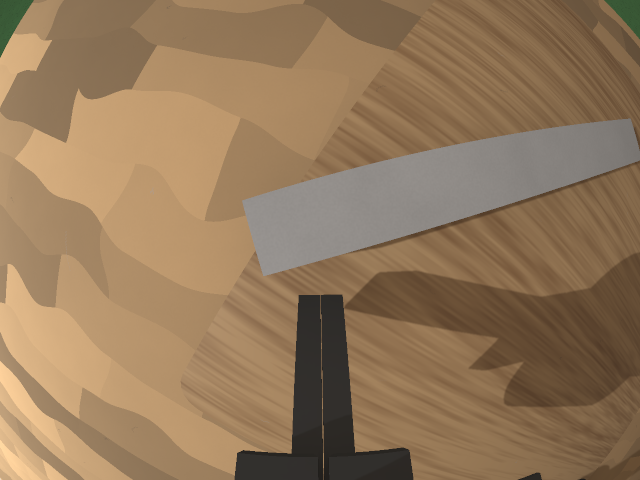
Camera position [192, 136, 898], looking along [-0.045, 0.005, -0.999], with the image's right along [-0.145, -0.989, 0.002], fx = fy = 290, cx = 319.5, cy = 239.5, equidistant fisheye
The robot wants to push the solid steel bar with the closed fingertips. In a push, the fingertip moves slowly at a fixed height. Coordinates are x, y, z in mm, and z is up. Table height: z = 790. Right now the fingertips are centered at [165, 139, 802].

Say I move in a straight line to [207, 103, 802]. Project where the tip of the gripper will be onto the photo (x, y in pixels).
[408, 168]

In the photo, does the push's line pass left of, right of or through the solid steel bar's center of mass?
Left of it

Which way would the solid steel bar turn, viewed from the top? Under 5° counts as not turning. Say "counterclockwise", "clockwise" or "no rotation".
clockwise
